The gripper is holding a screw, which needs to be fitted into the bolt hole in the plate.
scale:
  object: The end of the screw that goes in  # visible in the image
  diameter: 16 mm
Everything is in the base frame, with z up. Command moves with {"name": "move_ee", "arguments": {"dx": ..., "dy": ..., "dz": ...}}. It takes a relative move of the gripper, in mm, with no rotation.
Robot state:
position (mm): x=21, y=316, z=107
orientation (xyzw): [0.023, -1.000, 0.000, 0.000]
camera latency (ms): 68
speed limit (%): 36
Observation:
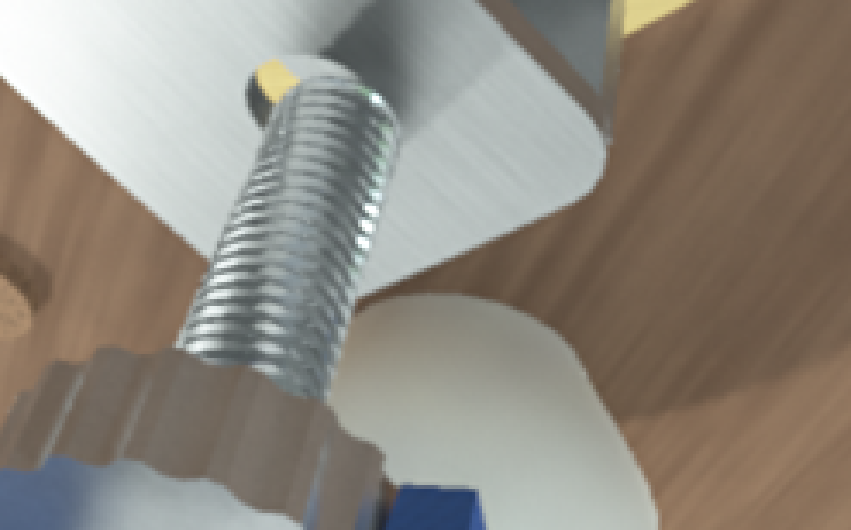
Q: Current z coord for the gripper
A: 107

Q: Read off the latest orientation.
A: [0.023, -1.000, 0.000, 0.000]

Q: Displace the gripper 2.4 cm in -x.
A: {"name": "move_ee", "arguments": {"dx": -24, "dy": 0, "dz": 0}}

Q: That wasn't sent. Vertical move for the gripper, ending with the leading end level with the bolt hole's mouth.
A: {"name": "move_ee", "arguments": {"dx": 0, "dy": 0, "dz": -1}}
